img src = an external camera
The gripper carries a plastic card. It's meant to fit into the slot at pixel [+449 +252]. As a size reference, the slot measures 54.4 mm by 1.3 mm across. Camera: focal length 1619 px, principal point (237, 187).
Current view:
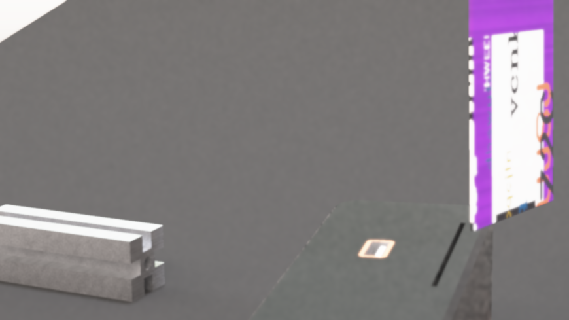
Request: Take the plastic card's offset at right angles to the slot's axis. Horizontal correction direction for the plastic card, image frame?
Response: left
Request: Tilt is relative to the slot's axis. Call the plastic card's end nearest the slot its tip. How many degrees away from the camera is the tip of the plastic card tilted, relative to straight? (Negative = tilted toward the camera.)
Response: -7°
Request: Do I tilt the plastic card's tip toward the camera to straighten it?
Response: No.
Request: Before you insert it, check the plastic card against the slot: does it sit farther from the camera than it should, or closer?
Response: Closer
